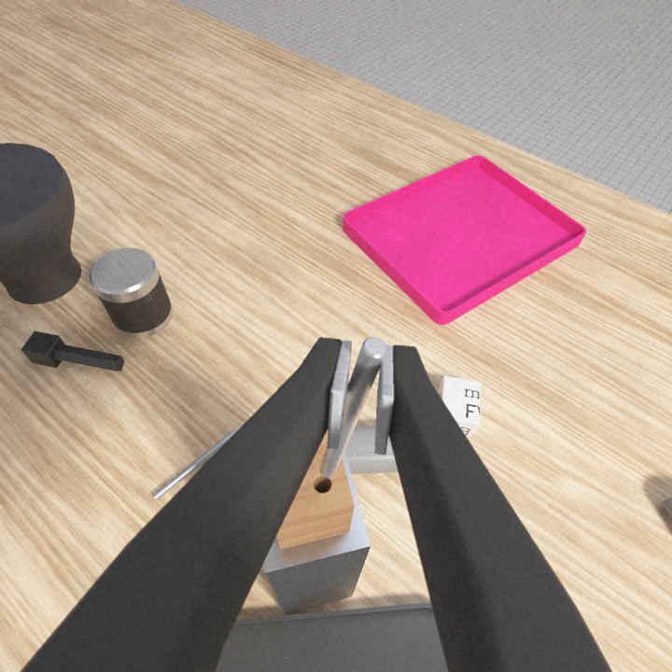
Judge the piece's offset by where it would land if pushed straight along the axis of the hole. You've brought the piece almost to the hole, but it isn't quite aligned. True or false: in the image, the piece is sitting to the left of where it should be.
False
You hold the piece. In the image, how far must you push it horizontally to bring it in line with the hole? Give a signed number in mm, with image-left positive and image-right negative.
+1.5 mm
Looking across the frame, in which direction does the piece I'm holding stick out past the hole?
To the right.
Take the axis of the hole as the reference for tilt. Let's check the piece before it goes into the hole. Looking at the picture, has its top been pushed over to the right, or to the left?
Right
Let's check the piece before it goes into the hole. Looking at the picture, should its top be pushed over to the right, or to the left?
Left
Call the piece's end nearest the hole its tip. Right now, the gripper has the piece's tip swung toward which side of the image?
Left
